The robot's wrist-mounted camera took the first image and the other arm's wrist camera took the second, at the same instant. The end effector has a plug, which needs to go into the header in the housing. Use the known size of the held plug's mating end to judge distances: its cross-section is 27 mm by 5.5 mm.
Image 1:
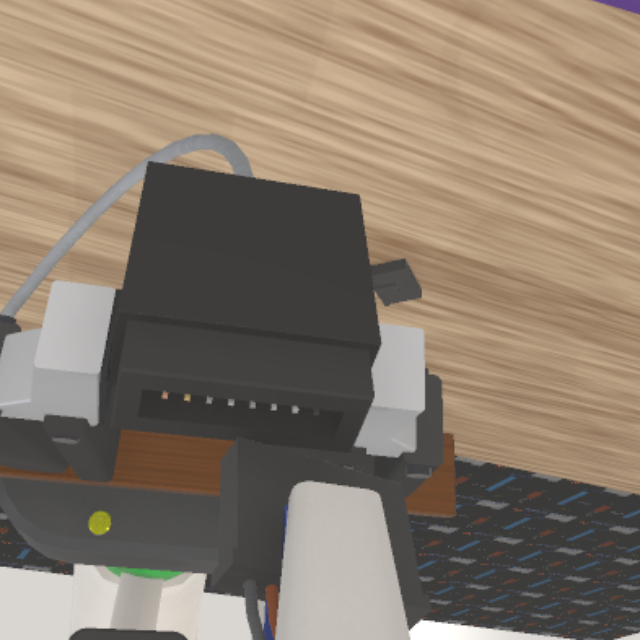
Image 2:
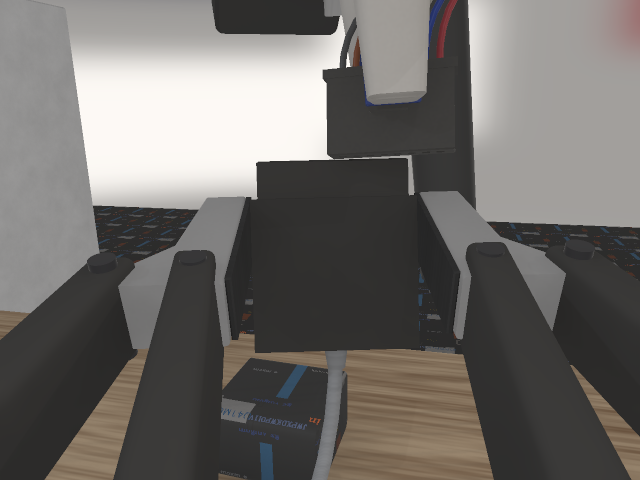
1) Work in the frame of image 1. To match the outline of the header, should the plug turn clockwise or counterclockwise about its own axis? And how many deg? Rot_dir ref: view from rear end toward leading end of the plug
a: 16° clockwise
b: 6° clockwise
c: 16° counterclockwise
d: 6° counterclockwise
c
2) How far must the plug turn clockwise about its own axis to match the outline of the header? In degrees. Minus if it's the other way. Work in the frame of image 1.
-16
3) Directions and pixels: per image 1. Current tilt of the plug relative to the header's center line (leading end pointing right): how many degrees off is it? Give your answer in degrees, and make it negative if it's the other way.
-1
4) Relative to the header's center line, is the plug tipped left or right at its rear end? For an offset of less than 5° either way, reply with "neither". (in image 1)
neither
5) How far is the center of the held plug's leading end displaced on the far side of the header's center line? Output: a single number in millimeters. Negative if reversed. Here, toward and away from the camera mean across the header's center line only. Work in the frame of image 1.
+12.9
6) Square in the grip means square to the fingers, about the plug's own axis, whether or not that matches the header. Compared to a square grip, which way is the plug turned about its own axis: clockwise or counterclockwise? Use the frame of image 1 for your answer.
Clockwise
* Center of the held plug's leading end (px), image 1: (313, 470)
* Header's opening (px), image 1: (241, 414)
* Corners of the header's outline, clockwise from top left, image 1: (142, 389), (344, 412), (334, 437), (137, 417)
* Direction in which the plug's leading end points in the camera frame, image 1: [-0.07, -0.54, 0.84]
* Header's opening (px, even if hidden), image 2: (331, 162)
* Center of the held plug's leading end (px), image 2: (390, 154)
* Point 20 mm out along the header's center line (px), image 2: (329, 76)
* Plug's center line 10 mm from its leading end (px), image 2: (390, 108)
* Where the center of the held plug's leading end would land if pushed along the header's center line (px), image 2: (390, 155)
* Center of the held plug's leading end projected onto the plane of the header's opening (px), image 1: (313, 468)
